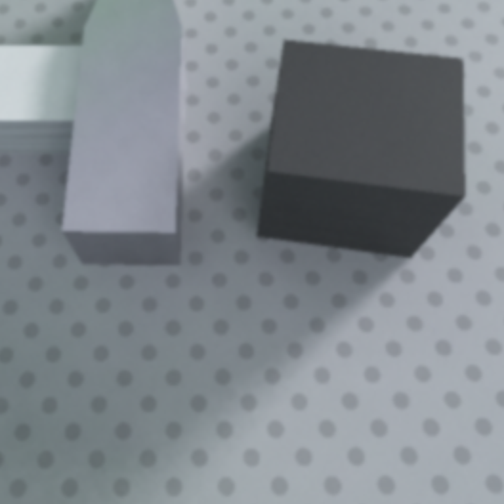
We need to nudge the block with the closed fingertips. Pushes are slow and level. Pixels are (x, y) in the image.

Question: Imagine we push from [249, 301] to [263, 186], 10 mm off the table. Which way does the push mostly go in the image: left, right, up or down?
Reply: up

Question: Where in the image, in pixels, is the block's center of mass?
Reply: [351, 155]

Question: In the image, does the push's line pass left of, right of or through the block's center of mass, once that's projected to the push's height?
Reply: Left of it

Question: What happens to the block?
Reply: It slides, and turns clockwise by about 30° (seen from above).
